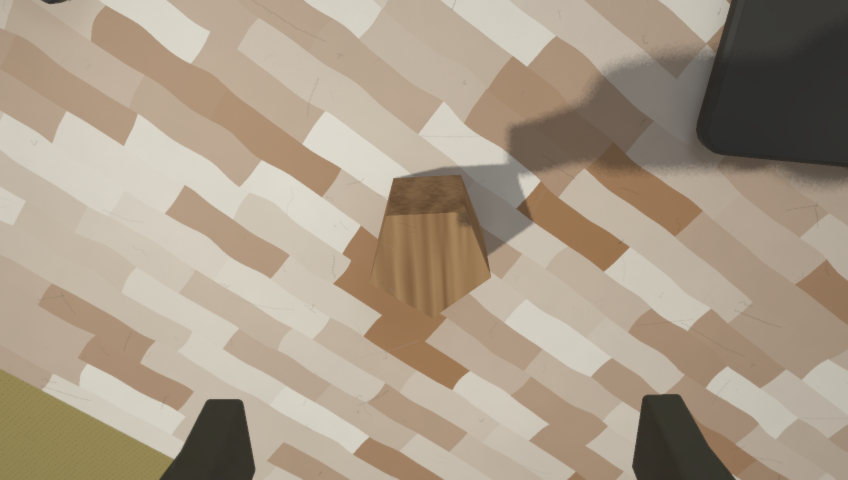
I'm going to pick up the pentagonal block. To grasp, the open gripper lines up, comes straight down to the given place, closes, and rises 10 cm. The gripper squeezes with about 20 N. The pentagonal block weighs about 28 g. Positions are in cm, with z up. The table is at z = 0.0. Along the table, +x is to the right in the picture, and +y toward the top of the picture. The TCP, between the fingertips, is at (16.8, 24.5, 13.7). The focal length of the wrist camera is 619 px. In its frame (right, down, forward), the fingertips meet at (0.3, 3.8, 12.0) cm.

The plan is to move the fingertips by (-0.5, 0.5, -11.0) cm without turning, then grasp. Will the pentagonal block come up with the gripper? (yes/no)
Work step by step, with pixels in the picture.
Open fingertips: (319, 205) and (531, 201)
Their height above the table: 2.8 cm
Way in: clear.
The fingers overlap it by 1.1 cm from their tips.
Width at the pads: 3.1 cm
Once gripped, the pads press on it about 20° from head-on.
Weight: about 28 g
Center of mass: (429, 239), 1.6 cm horizontally from the middle of where it's gripped
The pads can hold that.
Answer: yes

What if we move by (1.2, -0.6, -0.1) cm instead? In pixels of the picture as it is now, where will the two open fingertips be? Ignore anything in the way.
(313, 458) and (689, 455)

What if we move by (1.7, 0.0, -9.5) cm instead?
(378, 235) and (603, 232)

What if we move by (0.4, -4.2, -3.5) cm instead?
(316, 465) and (590, 463)

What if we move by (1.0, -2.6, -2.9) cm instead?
(333, 434) and (628, 431)

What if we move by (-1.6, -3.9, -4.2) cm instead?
(249, 437) and (513, 435)
